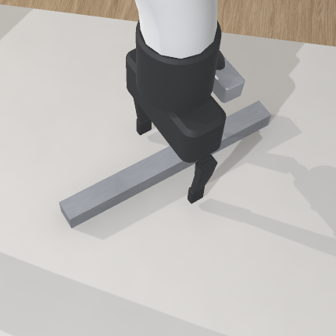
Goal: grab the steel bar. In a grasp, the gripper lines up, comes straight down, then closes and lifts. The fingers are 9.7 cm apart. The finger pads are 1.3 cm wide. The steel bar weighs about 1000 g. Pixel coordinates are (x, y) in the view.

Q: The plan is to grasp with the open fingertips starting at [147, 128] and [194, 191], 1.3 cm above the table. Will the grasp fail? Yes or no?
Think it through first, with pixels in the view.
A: Way in: clear.
The fingers overlap it by 0.8 cm from their tips.
Width at the pads: 2.4 cm
Once gripped, the pads press on it head-on.
Weight: about 1000 g
Center of mass: [169, 161], 0.2 cm horizontally from the middle of where it's gripped
The pads can hold that.
Answer: No
